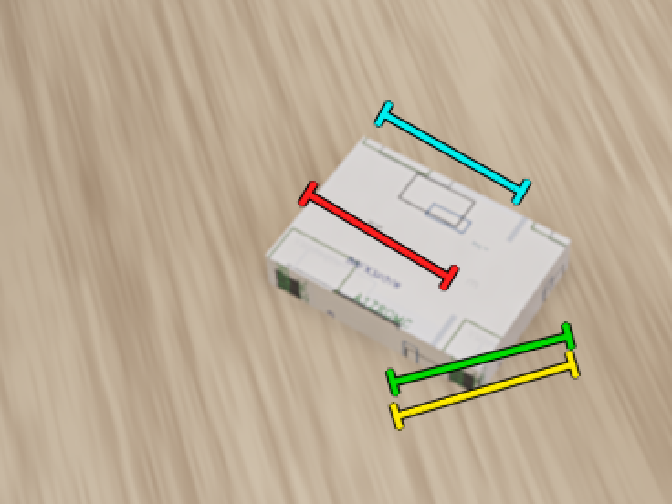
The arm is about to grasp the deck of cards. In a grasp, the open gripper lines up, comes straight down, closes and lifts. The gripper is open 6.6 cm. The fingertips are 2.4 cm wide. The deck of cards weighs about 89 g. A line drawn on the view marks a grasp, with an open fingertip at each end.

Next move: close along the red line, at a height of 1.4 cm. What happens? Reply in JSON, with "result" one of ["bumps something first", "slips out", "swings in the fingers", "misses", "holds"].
{"result": "bumps something first"}
